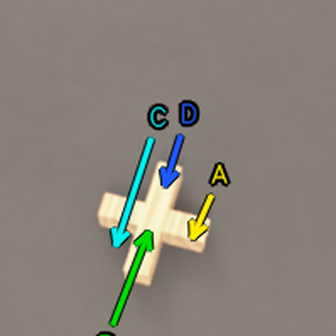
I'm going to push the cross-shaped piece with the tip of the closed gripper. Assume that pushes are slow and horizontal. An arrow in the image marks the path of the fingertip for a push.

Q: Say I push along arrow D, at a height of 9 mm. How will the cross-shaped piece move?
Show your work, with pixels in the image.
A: The push goes from (180, 136) to (165, 184).
In the image, it goes mostly down.
The center of mass is at (154, 222).
The push's line passes through the center of mass.
Pushing down, through the center of mass, slides it with almost no turn.
Answer: It slides along with almost no turn.
